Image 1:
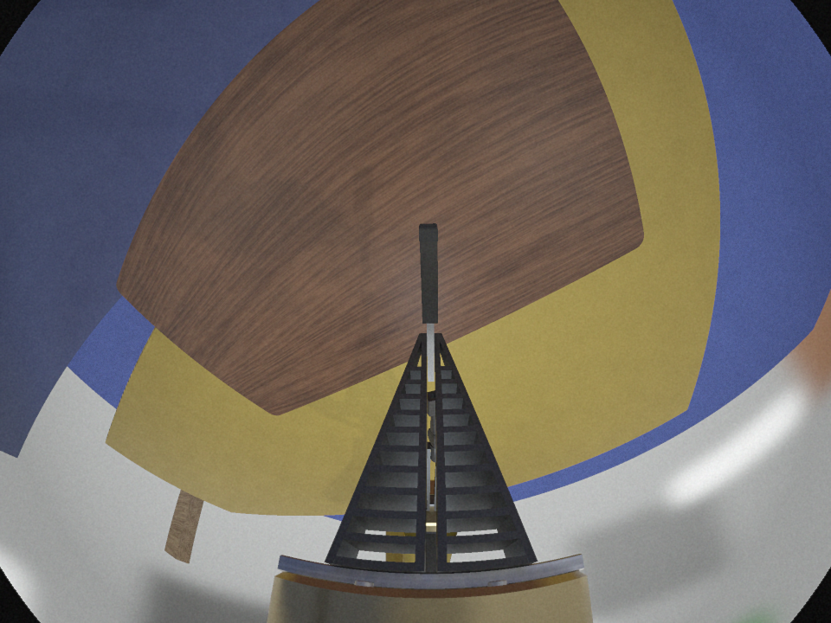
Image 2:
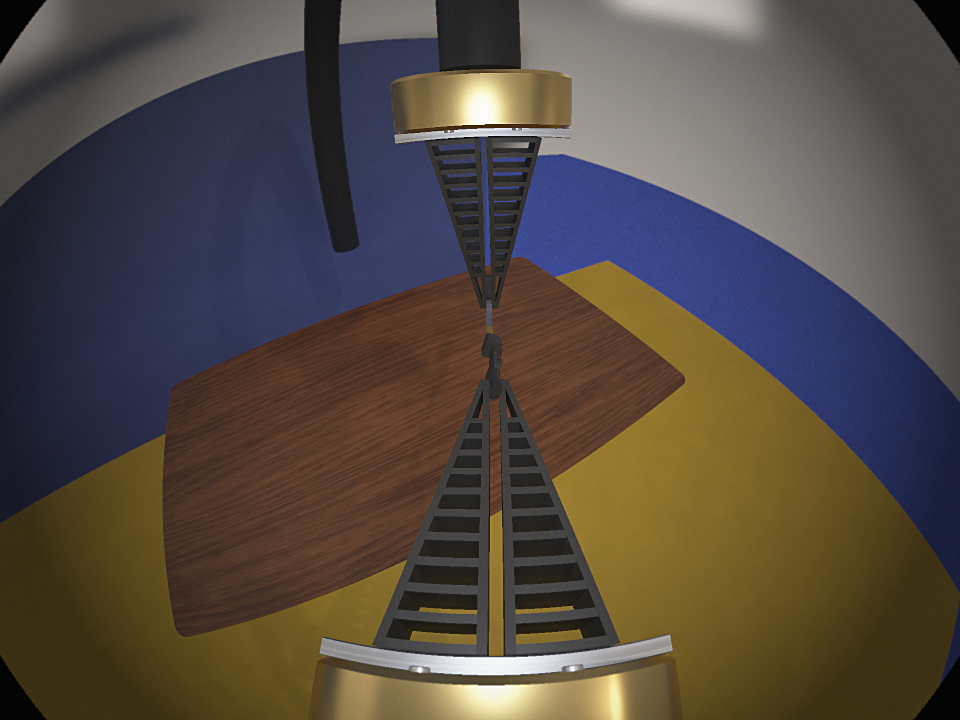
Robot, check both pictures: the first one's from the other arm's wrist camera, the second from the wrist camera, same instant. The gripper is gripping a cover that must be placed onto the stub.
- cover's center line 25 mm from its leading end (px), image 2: x=492, y=359
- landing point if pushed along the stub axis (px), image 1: x=432, y=378
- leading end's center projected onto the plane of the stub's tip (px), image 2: x=491, y=330
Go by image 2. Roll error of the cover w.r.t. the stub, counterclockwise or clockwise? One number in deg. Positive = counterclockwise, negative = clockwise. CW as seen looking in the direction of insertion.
-22
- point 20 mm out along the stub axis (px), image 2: x=490, y=346
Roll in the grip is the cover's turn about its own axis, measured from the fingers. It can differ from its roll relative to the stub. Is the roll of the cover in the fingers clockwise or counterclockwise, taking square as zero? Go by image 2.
clockwise
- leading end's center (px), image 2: x=491, y=342
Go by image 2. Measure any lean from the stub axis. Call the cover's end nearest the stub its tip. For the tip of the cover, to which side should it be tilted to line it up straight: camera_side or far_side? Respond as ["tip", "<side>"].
["tip", "camera_side"]
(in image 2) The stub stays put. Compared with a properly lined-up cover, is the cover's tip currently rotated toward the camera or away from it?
The tip is rotated 9° away from the camera.
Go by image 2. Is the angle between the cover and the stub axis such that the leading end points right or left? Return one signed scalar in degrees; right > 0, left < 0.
-1
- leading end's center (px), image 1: x=432, y=395
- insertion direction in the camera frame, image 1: [-0.04, -0.87, -0.48]
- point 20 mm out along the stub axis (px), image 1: x=431, y=401
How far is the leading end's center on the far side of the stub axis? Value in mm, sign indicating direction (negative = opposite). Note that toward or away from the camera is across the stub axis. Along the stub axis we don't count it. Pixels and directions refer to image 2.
1
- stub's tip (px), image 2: x=489, y=329
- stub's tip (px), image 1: x=431, y=378
